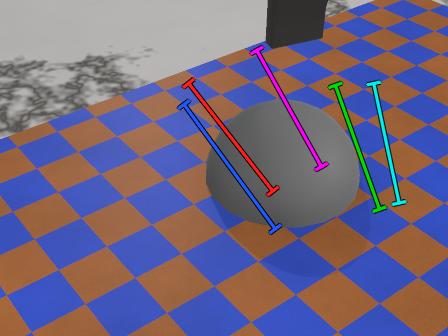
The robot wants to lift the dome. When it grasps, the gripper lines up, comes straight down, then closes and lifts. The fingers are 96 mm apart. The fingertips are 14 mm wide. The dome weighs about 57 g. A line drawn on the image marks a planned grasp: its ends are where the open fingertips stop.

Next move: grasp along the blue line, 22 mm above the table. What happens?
It slips out as the fingers close.
